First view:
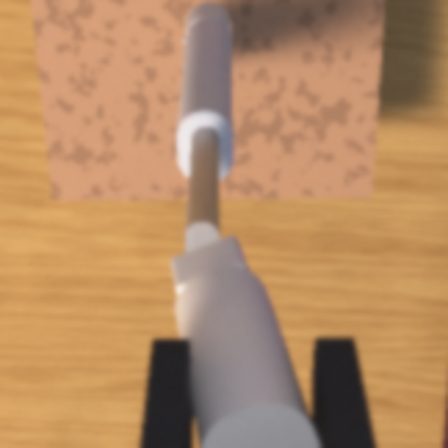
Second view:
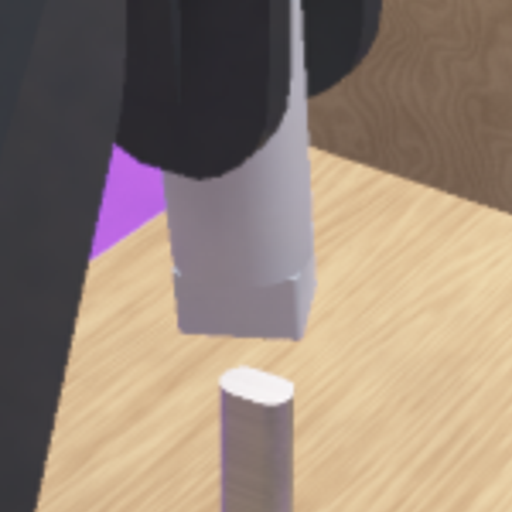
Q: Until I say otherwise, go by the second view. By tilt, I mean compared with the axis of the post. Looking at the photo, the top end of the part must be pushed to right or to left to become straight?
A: right

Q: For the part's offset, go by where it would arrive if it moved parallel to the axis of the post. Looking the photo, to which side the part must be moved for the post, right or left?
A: Right

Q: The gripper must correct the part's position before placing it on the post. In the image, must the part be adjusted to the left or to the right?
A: To the right

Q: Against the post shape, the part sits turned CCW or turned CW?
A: CCW

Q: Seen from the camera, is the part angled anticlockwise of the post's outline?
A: Yes

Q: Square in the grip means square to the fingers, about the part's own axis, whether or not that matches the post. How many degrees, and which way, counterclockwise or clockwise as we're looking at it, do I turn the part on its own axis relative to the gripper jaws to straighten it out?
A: 19 degrees clockwise

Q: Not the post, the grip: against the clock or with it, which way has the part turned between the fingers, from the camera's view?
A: against

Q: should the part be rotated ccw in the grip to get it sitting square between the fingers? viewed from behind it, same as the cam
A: no

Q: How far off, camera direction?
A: 2.3 mm too close to the camera.

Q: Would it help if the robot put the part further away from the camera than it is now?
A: Yes

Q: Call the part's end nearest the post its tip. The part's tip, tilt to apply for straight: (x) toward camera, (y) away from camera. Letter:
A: x
